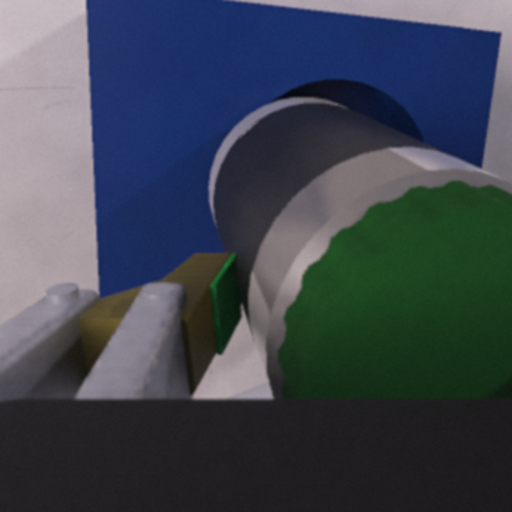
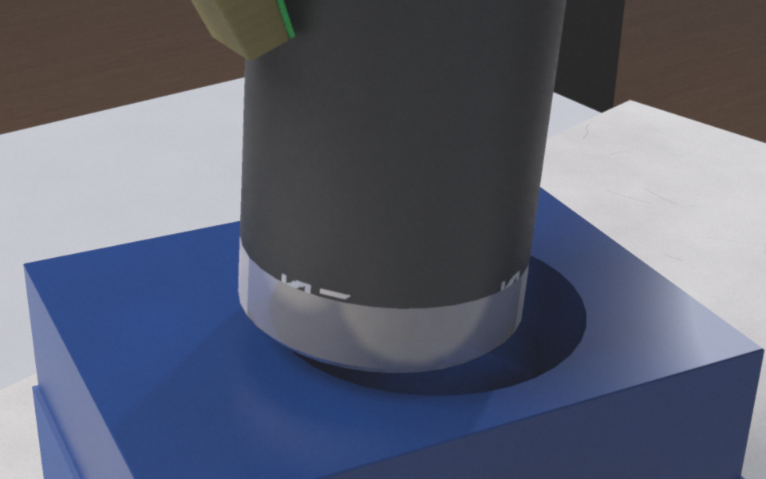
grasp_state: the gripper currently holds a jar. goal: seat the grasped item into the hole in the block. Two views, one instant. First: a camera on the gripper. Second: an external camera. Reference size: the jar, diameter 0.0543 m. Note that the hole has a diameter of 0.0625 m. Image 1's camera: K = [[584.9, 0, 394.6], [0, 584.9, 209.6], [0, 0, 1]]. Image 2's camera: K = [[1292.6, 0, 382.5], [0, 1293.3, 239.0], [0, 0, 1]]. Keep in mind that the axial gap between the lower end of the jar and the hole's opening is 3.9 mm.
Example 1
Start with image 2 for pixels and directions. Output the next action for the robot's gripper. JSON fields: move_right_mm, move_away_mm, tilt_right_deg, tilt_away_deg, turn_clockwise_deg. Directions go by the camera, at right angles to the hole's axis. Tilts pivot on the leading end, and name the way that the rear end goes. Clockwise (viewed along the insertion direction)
{"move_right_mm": 9.2, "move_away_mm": 6.4, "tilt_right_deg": -3, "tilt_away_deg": -2, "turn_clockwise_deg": 0}
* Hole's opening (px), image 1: (335, 180)
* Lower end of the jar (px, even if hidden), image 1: (302, 187)
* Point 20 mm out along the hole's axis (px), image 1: (351, 198)
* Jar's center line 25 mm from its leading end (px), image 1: (324, 211)
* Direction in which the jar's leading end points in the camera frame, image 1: [-0.37, -0.29, 0.88]
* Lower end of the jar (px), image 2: (380, 303)
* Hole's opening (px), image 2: (427, 305)
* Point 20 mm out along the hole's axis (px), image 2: (431, 214)
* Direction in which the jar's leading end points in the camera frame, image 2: [-0.08, 0.90, 0.44]
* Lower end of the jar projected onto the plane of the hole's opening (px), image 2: (379, 320)
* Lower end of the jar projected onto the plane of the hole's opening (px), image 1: (300, 184)
